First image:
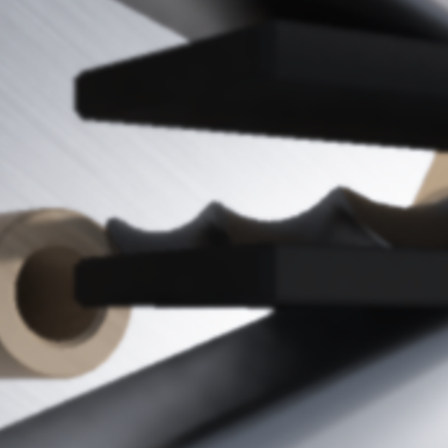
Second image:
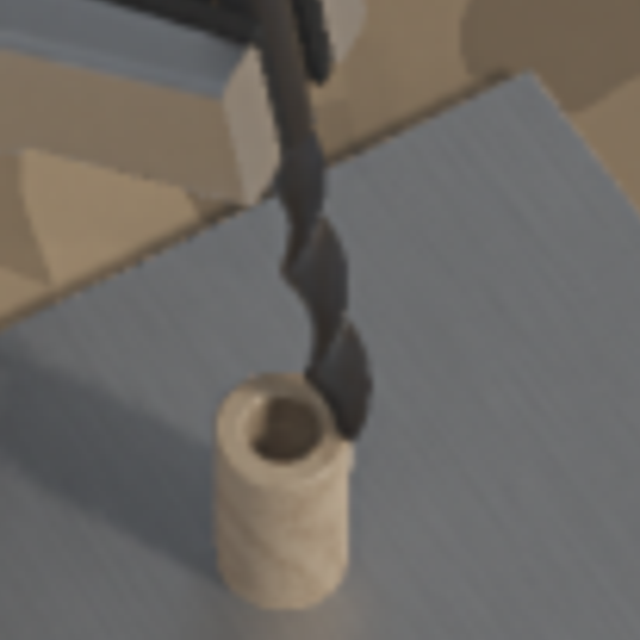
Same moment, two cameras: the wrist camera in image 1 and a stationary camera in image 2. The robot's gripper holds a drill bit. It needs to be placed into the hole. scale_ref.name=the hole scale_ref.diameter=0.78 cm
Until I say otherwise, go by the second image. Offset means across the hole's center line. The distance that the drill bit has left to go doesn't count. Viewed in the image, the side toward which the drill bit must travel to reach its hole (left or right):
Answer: Left

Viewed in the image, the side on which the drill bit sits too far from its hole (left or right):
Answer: Right

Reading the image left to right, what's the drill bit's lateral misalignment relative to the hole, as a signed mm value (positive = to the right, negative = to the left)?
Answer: +6.6 mm

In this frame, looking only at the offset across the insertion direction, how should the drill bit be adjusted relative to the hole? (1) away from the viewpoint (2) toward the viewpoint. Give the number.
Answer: 2

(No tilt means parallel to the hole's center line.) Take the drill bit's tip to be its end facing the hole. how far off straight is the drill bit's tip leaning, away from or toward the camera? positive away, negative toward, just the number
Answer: -3°

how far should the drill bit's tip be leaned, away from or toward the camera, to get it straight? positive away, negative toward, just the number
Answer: +3°

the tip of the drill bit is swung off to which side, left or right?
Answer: right

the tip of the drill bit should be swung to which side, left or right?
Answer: left
